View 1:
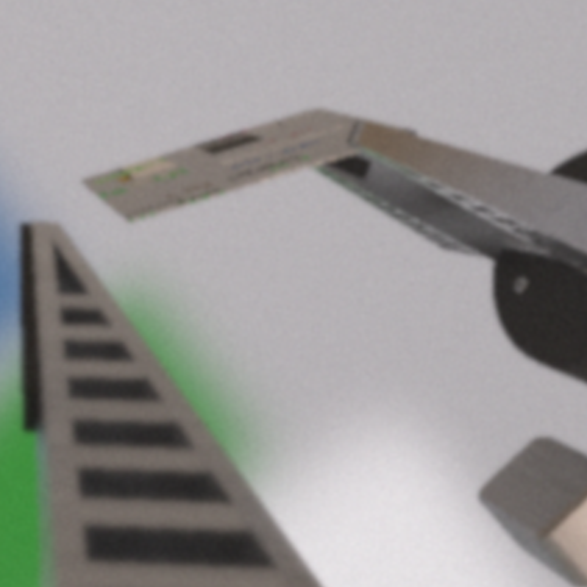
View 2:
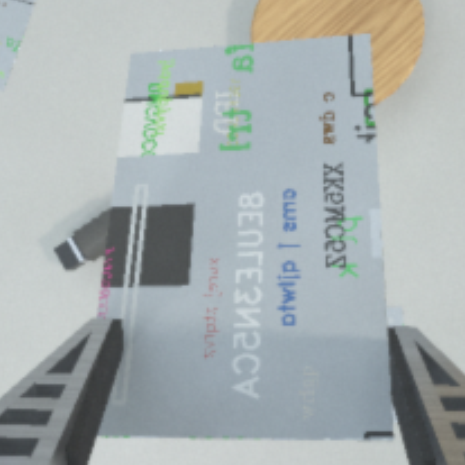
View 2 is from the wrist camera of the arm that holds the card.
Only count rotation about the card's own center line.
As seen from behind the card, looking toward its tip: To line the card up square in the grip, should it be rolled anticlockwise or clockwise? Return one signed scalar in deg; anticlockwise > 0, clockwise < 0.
-8
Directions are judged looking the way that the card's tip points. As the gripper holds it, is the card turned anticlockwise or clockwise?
Anticlockwise
